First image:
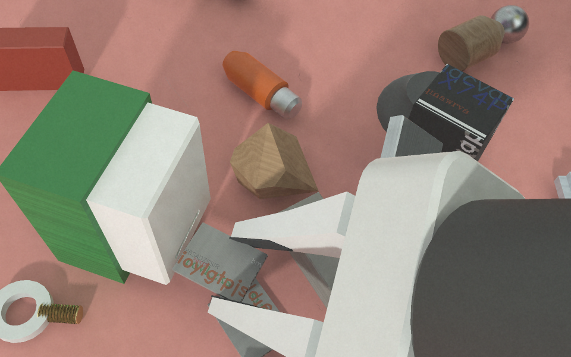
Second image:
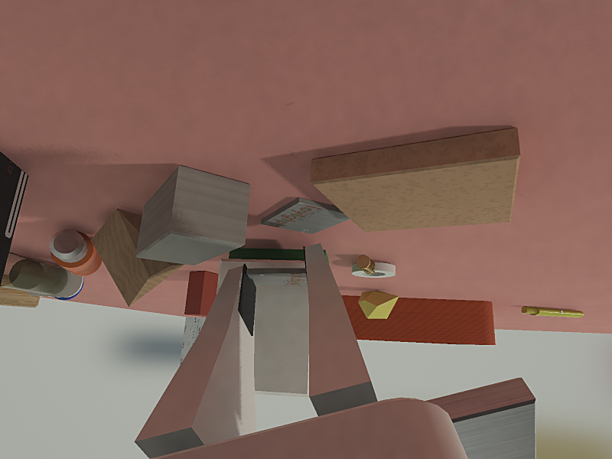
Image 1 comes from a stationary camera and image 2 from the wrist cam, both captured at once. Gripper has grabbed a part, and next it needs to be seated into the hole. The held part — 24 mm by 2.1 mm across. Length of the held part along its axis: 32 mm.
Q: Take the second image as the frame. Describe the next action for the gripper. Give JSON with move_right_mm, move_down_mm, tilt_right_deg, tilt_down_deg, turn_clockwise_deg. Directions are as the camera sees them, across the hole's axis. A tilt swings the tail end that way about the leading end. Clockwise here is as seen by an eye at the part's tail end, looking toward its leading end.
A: {"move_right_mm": -6.1, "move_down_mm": -2.1, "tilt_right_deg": -8, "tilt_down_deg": 0, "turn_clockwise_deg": 3}
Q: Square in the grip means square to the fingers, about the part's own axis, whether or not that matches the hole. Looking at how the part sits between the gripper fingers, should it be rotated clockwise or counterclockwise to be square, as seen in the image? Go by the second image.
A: Counterclockwise
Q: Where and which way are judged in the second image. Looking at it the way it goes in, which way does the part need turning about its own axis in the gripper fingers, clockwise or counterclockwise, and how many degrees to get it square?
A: 14° counterclockwise
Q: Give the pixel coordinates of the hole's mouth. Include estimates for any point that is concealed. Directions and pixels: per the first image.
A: (187, 233)
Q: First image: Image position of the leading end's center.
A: (187, 245)
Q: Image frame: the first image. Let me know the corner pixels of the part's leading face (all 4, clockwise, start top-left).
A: (202, 222), (202, 224), (172, 270), (171, 268)
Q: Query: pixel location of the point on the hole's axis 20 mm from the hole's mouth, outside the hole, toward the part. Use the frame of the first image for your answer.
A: (230, 247)
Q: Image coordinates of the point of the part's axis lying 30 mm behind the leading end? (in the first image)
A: (249, 277)
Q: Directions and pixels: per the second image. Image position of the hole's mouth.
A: (269, 279)
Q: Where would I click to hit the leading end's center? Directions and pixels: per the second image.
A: (280, 283)
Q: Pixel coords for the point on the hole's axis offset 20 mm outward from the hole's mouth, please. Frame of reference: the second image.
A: (259, 272)
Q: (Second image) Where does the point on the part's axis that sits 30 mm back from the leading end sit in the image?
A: (279, 271)
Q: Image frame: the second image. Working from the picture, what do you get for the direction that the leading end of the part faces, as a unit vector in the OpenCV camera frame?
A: [-0.04, 0.27, 0.96]
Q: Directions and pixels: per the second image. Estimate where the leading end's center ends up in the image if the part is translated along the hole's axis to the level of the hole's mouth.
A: (282, 284)
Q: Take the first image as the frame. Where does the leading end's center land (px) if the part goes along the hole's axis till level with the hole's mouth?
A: (181, 243)
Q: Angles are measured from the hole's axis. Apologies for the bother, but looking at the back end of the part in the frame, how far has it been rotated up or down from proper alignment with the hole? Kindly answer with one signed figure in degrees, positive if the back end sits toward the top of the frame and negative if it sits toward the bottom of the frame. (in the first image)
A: -8°
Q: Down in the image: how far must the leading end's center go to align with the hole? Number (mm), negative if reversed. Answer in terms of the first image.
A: -5.0
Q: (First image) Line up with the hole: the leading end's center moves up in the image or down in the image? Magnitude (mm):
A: up, 5.0 mm
